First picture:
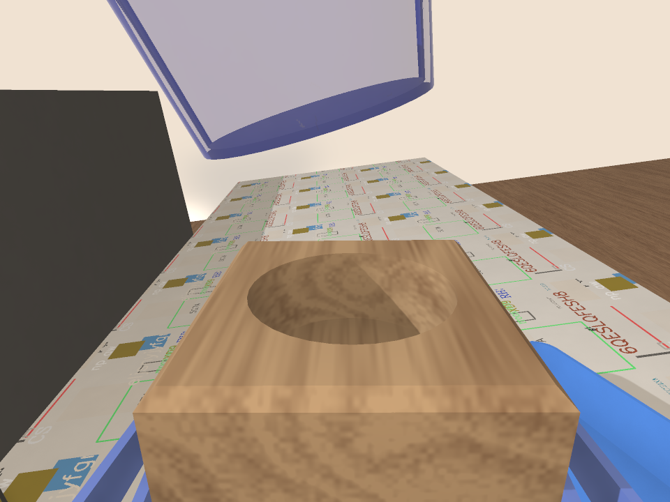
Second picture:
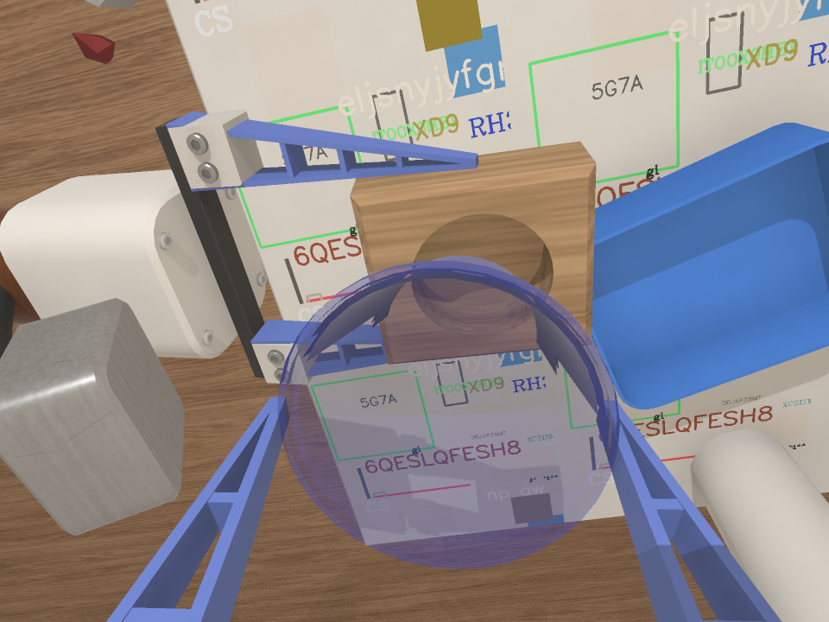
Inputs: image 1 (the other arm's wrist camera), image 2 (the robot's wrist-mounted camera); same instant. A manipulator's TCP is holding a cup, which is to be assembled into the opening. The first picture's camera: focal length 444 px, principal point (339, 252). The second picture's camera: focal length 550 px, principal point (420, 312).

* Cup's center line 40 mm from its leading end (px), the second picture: (442, 428)
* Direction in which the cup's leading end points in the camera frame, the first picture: [0.28, 0.87, 0.39]
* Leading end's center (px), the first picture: (316, 117)
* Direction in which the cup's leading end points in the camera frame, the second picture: [0.14, -0.31, 0.94]

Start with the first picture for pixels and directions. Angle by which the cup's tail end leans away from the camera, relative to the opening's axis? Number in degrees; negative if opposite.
-4

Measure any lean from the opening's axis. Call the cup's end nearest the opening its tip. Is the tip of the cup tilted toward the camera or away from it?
away
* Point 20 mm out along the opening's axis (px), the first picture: (351, 179)
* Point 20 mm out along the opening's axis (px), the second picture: (487, 322)
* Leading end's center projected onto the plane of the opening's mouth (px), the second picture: (456, 265)
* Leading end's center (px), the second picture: (460, 333)

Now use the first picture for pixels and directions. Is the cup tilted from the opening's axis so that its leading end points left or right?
Right

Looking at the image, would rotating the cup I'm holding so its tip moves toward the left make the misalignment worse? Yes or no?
No
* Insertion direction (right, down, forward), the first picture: [0.01, 0.94, 0.35]
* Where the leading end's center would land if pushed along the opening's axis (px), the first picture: (322, 304)
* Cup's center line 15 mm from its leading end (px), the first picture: (282, 5)
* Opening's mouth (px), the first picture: (351, 288)

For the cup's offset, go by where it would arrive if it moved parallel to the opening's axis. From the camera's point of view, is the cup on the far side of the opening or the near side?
The near side

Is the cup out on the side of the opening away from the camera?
No
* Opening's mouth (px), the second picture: (481, 279)
